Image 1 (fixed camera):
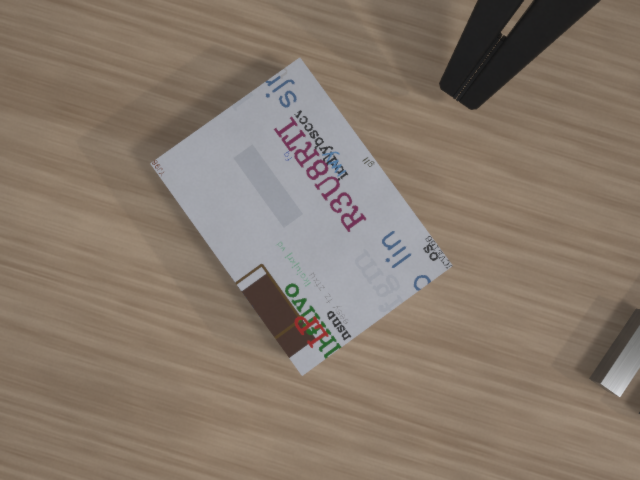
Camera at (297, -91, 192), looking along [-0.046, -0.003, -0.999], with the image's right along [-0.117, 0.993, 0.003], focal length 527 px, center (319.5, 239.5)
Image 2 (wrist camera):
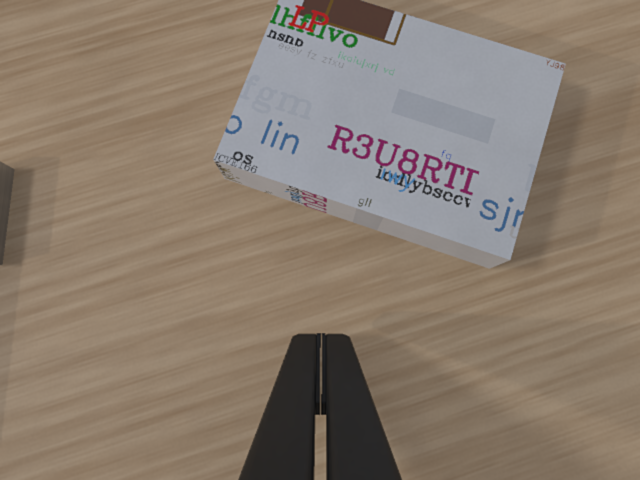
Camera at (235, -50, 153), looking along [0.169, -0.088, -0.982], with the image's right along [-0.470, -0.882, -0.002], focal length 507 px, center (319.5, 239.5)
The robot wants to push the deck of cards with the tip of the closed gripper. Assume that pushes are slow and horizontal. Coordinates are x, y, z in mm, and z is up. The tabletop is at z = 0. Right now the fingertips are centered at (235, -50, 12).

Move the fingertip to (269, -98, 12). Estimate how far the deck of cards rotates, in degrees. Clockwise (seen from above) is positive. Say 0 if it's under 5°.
-18

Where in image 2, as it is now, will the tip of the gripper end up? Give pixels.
(407, 154)

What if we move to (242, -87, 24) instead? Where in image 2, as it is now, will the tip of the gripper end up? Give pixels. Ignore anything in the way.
(430, 245)
